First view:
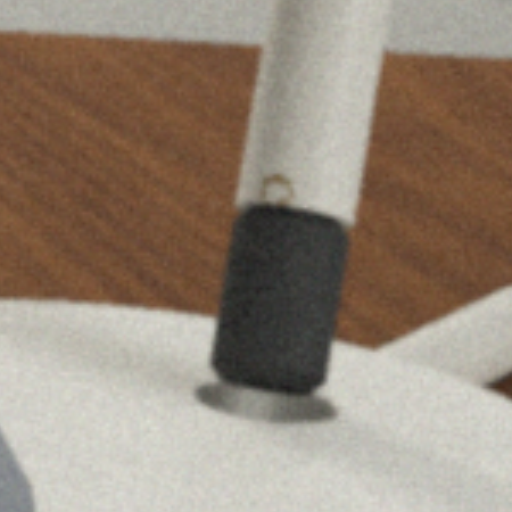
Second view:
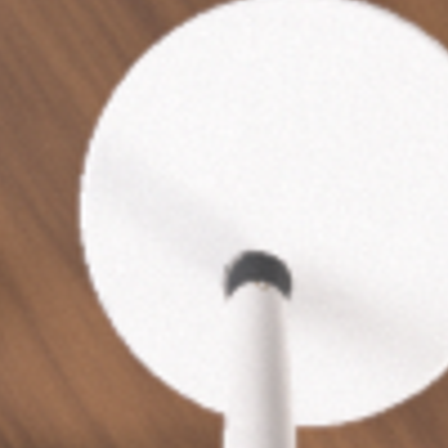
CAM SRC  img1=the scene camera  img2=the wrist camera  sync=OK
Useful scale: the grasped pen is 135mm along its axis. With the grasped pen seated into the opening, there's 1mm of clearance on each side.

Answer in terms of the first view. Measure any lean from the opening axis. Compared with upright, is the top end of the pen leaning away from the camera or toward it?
away

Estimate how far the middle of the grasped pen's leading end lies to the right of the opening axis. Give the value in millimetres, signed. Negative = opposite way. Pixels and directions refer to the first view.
-0.3

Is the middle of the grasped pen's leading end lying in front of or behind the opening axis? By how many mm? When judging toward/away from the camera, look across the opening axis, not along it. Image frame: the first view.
1.3 mm in front

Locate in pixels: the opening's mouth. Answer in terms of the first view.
[267, 401]

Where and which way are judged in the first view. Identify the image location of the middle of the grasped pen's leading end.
[265, 386]

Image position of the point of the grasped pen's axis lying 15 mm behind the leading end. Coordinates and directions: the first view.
[297, 198]

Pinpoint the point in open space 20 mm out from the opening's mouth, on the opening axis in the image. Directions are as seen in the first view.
[297, 152]

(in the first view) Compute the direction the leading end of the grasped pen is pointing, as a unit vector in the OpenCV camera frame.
[-0.16, 0.96, -0.22]

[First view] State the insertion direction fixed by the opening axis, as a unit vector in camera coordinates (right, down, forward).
[-0.12, 0.98, 0.17]

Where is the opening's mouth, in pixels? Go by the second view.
[256, 284]

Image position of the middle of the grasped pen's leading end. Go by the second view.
[256, 276]

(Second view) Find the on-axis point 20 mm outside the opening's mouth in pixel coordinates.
[251, 285]

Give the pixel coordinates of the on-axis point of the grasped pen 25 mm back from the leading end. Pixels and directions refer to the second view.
[258, 340]

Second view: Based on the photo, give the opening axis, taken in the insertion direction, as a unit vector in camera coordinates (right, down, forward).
[0.08, -0.01, 1.00]

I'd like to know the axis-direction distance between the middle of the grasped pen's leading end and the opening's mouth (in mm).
1.6

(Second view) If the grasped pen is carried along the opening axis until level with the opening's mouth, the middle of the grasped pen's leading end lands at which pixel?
[256, 276]

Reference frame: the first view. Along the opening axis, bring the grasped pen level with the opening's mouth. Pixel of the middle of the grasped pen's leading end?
[263, 405]

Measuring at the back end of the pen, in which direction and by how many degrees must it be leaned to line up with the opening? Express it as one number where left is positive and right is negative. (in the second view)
+3°

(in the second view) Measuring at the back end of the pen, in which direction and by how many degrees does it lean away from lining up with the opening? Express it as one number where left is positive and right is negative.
-3°

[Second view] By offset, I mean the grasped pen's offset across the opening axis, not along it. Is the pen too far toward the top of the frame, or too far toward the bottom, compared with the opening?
Too far toward the top

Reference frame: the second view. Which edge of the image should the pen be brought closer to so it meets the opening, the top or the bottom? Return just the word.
bottom
